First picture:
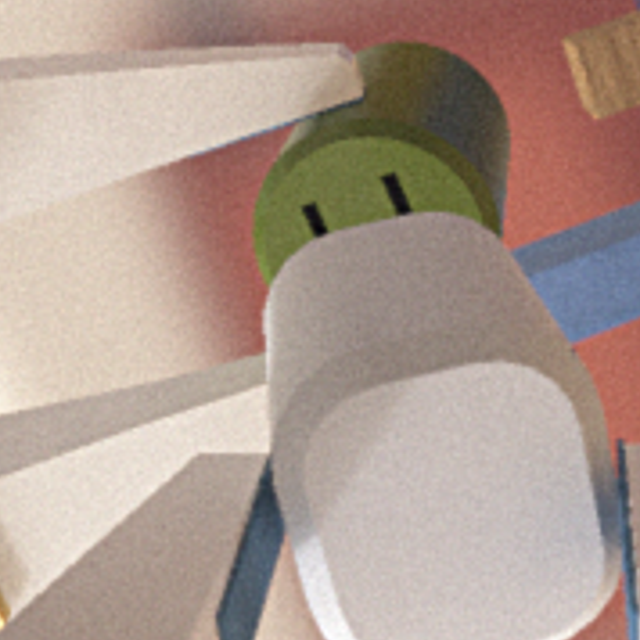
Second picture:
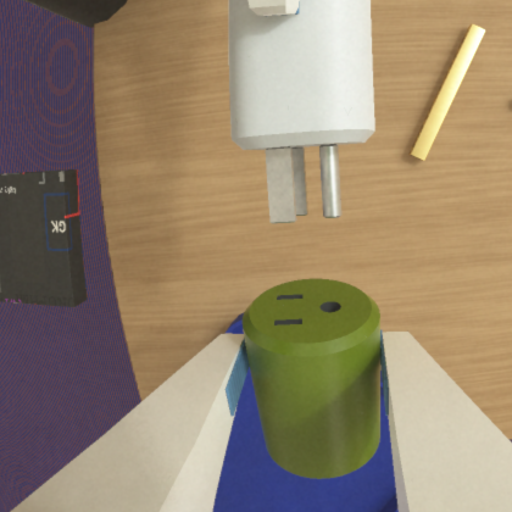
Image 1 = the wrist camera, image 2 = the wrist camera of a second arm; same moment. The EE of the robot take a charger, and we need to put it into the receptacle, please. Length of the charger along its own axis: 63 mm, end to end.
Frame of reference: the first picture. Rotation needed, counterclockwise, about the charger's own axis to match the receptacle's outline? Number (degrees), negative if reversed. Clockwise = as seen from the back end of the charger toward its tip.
11.7

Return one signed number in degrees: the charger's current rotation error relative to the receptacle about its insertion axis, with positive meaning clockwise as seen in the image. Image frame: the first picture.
11.7

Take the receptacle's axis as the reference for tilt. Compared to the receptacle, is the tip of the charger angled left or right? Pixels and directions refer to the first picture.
Left.

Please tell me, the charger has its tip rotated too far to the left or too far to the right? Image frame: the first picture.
Too far to the left.

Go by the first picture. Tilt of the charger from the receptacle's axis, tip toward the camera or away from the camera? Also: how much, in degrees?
Away, 9.7°

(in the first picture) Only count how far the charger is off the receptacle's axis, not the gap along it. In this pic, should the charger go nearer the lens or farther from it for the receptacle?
Farther

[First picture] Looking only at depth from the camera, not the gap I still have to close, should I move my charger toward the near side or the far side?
Toward the far side.

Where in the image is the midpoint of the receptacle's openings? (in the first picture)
(371, 242)

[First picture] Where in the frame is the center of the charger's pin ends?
(389, 307)

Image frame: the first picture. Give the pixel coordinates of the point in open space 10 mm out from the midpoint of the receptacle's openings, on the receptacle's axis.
(362, 269)

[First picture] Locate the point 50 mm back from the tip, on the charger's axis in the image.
(438, 463)

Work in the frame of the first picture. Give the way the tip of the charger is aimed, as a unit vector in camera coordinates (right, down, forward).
[-0.27, -0.22, 0.94]

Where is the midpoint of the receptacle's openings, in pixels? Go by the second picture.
(308, 308)

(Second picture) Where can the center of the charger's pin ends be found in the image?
(309, 218)

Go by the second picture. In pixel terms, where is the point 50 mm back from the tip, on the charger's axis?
(301, 22)

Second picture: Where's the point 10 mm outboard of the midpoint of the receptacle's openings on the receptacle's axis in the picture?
(305, 274)

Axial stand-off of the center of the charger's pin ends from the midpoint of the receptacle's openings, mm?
23.3 mm

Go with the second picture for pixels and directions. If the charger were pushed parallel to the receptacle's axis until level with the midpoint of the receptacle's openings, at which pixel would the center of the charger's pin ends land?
(314, 298)

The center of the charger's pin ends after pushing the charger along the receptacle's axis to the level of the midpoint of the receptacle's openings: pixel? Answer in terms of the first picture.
(406, 240)
